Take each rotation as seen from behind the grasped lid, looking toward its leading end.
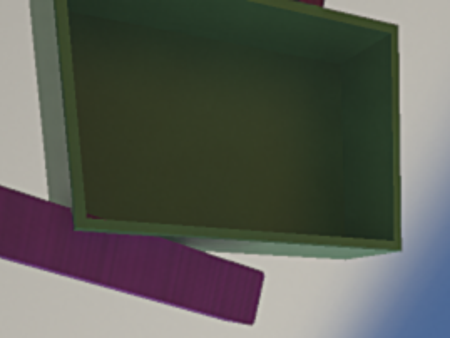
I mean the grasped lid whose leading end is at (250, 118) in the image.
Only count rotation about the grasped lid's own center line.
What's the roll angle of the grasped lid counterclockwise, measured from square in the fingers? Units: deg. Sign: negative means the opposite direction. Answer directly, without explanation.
-15
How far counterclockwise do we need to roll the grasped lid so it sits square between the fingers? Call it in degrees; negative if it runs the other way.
15
